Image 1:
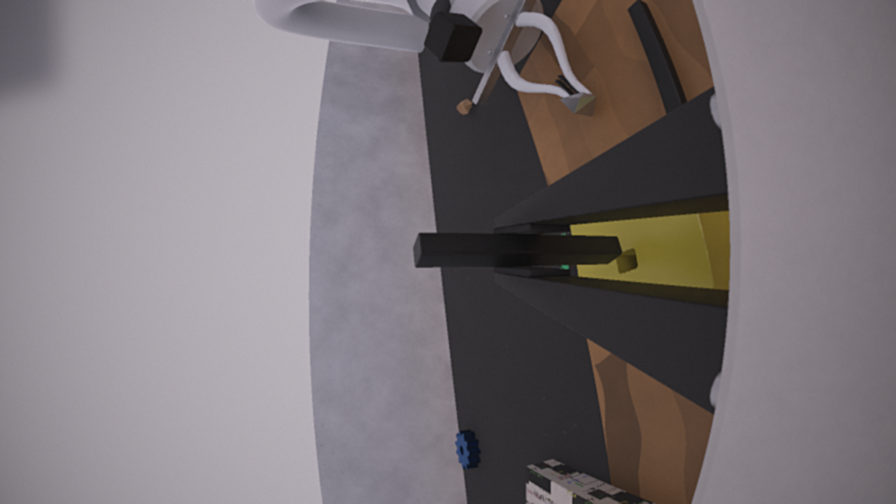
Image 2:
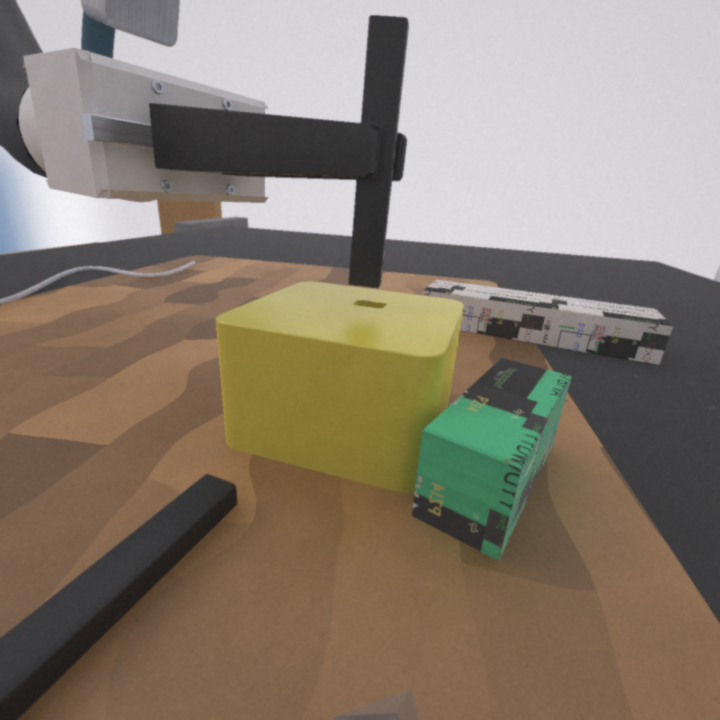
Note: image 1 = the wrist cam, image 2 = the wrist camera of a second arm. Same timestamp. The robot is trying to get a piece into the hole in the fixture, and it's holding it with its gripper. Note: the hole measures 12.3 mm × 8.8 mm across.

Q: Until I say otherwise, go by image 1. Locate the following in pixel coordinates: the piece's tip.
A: (612, 250)
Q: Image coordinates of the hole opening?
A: (626, 261)
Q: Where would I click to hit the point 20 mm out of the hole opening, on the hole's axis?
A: (591, 261)
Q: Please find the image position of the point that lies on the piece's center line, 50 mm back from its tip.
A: (503, 250)
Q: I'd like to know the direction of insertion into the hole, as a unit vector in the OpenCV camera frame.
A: [0.95, 0.01, 0.31]
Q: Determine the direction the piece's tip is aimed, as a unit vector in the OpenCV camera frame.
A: [0.96, 0.00, 0.27]
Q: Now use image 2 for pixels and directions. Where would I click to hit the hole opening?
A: (369, 304)
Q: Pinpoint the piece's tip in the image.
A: (364, 284)
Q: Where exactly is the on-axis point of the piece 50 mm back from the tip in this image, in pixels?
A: (378, 136)
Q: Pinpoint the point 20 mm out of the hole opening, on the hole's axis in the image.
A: (373, 252)
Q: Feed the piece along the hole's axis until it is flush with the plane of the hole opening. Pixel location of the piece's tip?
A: (363, 306)
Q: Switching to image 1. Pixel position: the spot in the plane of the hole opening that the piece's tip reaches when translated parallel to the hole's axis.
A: (626, 250)
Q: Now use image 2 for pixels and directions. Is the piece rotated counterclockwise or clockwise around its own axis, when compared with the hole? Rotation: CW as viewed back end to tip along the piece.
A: Counterclockwise
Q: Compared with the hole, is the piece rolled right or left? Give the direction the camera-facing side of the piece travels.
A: Right
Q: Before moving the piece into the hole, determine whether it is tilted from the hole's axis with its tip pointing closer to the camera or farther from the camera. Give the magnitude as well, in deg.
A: Farther, 1°
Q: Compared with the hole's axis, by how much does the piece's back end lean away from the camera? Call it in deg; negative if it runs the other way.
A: -1
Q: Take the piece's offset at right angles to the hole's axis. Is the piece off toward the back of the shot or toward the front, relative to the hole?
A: Toward the front
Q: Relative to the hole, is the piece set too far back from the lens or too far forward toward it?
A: Too far forward toward the lens, 3.8 mm.
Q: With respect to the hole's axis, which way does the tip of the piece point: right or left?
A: Left
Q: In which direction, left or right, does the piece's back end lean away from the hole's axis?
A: Right
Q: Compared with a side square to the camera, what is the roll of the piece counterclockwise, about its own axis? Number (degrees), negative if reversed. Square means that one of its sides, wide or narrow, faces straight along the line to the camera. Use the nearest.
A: -7
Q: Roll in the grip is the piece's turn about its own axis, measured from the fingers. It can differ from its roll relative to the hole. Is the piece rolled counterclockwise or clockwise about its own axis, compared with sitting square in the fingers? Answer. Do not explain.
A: Counterclockwise
